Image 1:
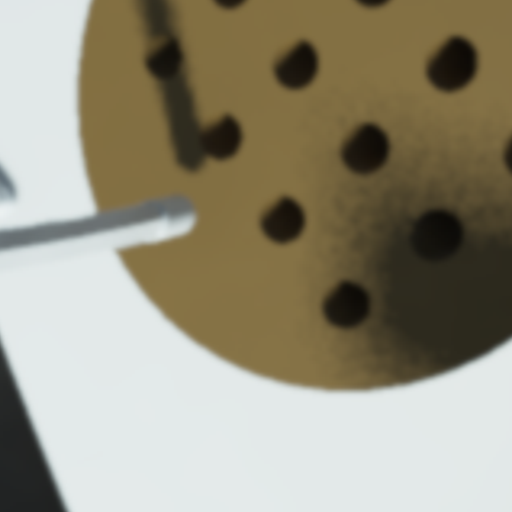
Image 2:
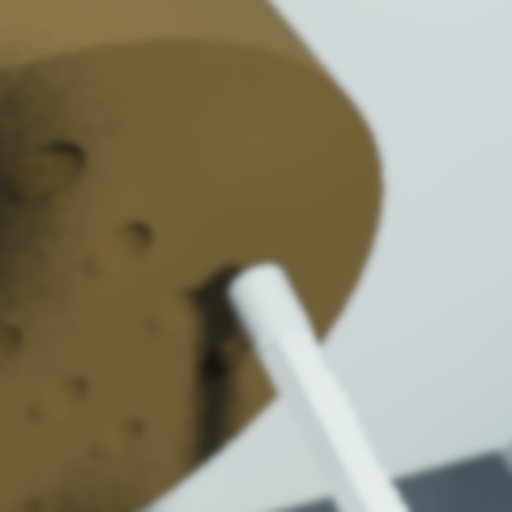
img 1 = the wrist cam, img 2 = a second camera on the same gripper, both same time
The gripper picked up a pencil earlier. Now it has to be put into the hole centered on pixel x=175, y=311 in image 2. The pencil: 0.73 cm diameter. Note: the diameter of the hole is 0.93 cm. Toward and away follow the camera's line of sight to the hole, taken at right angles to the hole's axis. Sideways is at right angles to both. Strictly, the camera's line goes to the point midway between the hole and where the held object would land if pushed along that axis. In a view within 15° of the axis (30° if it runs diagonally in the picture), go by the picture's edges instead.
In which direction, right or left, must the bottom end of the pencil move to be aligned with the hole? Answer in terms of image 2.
left

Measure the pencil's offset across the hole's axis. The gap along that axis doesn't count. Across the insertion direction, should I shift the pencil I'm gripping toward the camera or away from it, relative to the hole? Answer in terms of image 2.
I should shift it away from the camera.

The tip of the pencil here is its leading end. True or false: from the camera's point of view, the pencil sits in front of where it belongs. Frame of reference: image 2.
True

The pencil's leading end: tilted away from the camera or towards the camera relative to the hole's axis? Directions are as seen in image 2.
towards

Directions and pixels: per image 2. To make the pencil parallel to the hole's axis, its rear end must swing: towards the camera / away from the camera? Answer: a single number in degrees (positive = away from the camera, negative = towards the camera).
-1.8

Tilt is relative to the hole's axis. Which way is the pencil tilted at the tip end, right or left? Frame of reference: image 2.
Right

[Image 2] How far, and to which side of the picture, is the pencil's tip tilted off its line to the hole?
6.6° to the right
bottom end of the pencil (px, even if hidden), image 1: [180, 213]
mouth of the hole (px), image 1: [220, 136]
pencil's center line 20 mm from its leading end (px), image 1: [112, 228]
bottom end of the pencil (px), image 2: [251, 278]
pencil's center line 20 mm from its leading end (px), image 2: [319, 409]
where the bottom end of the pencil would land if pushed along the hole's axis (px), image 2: [223, 237]
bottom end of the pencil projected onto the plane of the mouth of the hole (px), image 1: [204, 204]

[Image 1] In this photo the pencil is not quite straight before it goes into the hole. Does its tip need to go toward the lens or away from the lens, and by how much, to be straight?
Toward the lens, 5.8°

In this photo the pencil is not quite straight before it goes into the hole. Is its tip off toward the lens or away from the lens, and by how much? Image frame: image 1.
Away from the lens, 5.8°
